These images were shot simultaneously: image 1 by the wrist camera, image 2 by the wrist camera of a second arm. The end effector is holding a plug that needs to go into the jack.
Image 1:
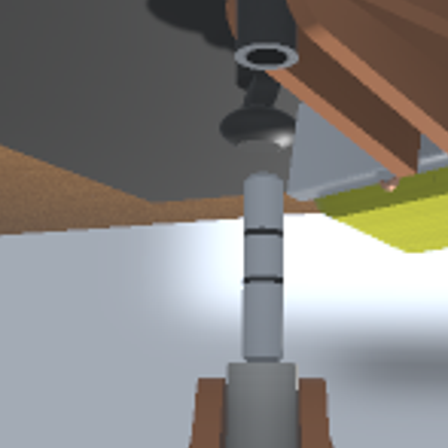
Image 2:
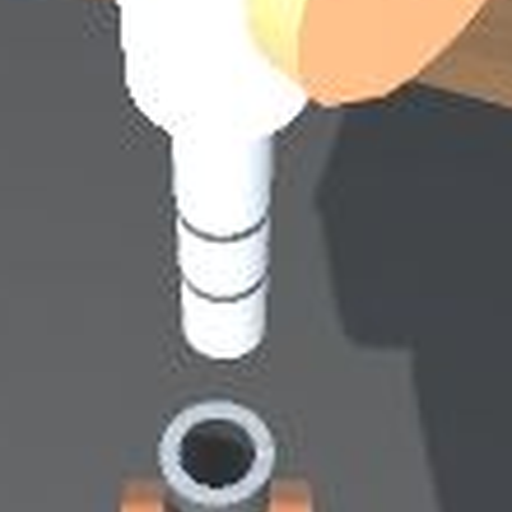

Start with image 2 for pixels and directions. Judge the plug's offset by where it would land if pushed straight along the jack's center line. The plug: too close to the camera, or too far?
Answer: Too far
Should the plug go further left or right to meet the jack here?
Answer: left
